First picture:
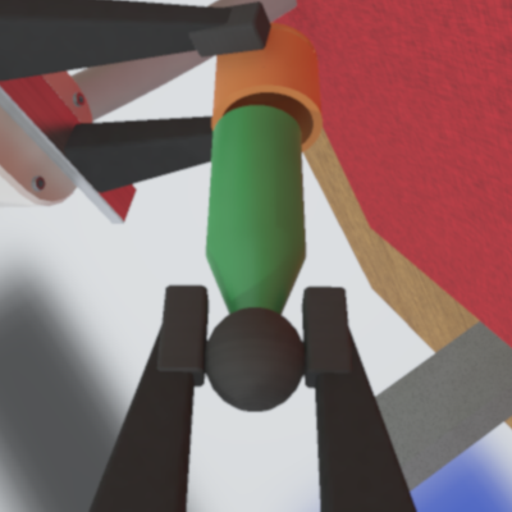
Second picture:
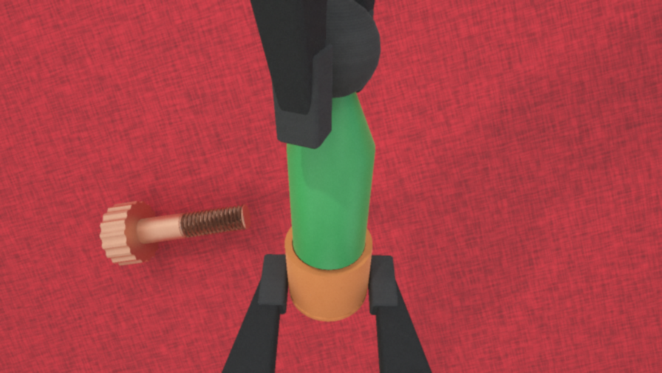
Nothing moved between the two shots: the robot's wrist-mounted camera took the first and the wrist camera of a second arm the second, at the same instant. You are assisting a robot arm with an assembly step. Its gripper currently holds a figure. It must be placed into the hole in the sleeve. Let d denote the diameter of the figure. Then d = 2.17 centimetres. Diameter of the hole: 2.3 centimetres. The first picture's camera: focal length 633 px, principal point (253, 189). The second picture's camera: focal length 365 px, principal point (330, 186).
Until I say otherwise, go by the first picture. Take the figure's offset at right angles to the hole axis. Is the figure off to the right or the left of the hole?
It's off to the left.

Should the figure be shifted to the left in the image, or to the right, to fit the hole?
It should be shifted to the right.

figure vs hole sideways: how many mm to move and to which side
2.4 mm, right

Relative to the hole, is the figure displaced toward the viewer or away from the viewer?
Away from the viewer
